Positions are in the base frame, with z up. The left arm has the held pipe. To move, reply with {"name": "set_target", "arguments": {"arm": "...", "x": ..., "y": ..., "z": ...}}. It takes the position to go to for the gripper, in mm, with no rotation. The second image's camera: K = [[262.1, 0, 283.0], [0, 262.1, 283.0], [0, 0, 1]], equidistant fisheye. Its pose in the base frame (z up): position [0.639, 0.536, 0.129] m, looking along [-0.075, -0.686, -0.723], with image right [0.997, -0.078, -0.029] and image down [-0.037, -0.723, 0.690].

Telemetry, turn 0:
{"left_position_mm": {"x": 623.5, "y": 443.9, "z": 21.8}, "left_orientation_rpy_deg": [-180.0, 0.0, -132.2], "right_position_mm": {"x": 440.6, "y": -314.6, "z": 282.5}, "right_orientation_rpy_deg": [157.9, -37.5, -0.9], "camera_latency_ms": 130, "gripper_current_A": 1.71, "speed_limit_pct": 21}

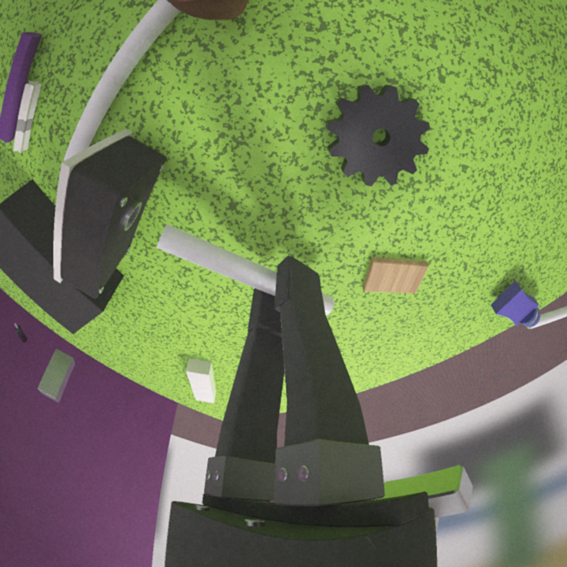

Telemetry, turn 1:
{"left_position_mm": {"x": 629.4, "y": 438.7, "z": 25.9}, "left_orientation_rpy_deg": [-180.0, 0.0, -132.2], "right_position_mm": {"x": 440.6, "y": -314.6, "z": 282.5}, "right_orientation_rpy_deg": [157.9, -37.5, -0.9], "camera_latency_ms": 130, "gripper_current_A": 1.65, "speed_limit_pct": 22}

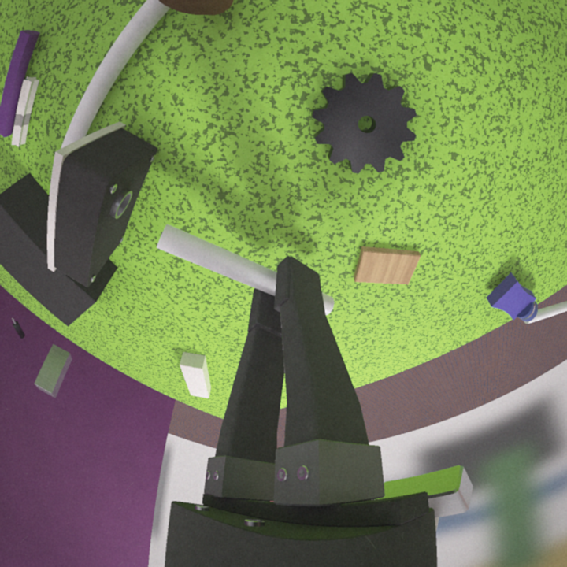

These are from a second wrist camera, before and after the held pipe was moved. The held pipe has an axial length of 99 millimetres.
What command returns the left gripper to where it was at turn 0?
{"name": "set_target", "arguments": {"arm": "left", "x": 623.5, "y": 443.9, "z": 21.8}}

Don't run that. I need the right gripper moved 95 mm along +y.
{"name": "set_target", "arguments": {"arm": "right", "x": 440.6, "y": -219.6, "z": 282.5}}
